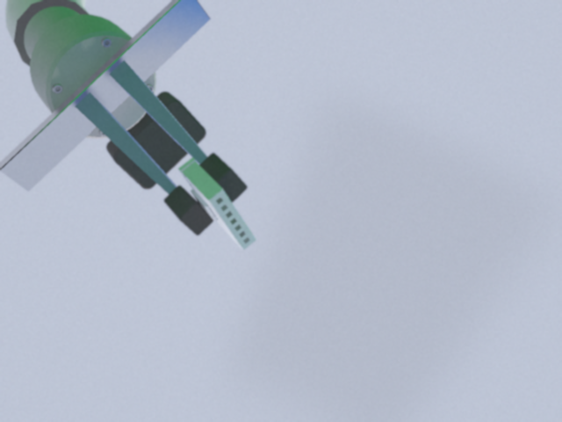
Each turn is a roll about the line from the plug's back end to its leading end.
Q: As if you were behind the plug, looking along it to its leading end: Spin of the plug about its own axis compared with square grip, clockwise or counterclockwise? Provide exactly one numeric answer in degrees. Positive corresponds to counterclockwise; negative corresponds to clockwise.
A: +8
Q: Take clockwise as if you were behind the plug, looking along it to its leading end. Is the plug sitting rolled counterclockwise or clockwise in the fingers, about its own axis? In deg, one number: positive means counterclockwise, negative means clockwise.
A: +8
